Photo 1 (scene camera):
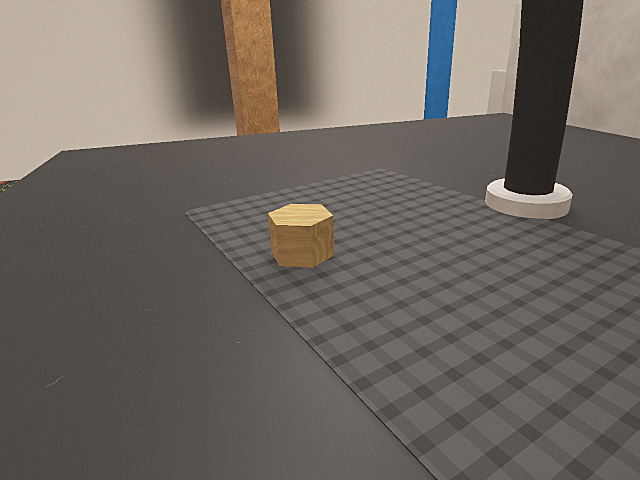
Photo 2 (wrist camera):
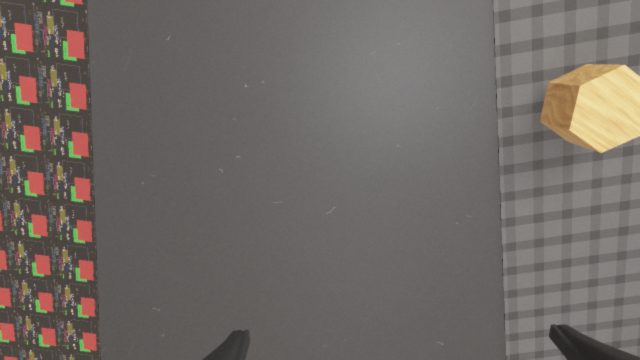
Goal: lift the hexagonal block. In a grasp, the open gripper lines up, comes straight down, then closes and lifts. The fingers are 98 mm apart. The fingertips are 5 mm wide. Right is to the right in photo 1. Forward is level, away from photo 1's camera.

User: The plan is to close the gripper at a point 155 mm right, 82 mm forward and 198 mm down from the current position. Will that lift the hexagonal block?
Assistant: No.
